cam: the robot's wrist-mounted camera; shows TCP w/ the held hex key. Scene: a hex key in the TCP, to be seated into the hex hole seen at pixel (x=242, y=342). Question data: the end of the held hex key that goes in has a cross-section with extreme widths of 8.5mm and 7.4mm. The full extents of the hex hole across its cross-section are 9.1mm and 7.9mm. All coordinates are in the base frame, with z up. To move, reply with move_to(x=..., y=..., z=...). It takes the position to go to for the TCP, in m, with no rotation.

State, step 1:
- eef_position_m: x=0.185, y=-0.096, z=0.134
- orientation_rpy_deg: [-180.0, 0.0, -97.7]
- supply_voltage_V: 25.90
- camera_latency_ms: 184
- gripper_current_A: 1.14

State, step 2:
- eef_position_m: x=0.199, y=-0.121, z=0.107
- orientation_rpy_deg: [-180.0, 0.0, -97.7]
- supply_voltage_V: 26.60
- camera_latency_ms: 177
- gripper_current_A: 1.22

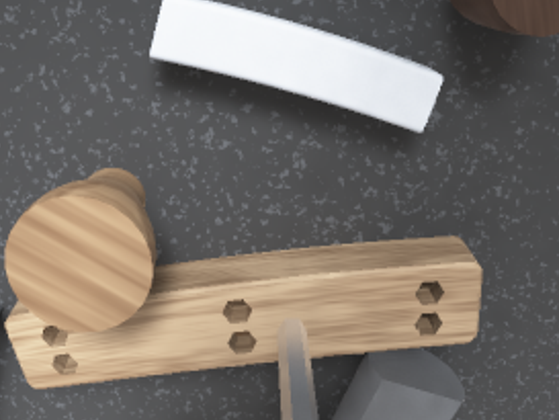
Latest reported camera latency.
177 ms
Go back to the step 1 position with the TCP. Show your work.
Now at x=0.199, y=-0.121, z=0.107
Move by x=-0.014, y=0.025, z=0.027
x: 0.199 - 0.014 = 0.185
y: -0.121 + 0.025 = -0.096
z: 0.107 + 0.027 = 0.134
Answer: move_to(x=0.185, y=-0.096, z=0.134)
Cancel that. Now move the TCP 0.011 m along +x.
move_to(x=0.210, y=-0.121, z=0.107)
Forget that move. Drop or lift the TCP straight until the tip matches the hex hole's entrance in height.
move_to(x=0.199, y=-0.121, z=0.102)
